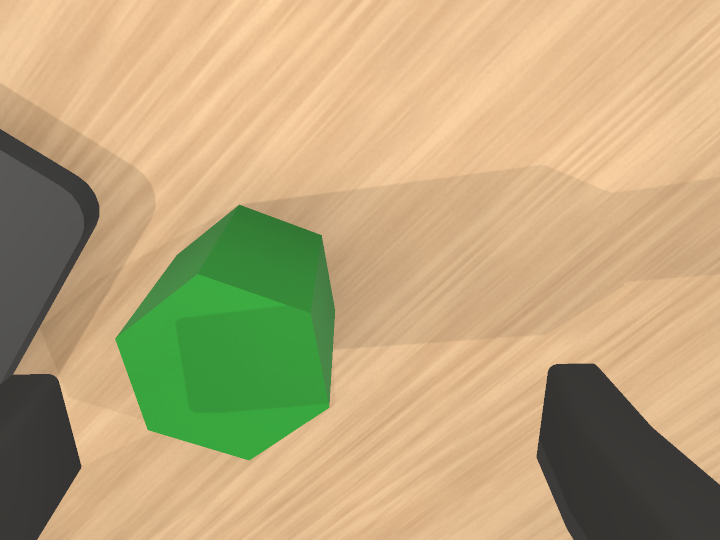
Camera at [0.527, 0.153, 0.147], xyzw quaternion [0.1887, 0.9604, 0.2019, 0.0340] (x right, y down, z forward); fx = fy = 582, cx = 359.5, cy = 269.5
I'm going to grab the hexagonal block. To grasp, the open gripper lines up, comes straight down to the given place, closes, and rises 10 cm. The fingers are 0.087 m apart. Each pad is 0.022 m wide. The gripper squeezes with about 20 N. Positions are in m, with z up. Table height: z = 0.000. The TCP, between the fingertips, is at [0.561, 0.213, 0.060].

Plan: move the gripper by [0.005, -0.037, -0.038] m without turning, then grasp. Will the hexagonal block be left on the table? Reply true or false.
true

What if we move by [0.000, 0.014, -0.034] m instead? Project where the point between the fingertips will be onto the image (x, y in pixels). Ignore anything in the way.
[339, 375]

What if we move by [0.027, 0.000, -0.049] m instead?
[226, 336]

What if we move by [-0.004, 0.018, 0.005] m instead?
[366, 501]

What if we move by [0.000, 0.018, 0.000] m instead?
[344, 489]

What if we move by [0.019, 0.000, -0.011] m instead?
[228, 413]

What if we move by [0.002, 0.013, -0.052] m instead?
[335, 339]

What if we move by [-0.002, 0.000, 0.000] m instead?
[317, 416]
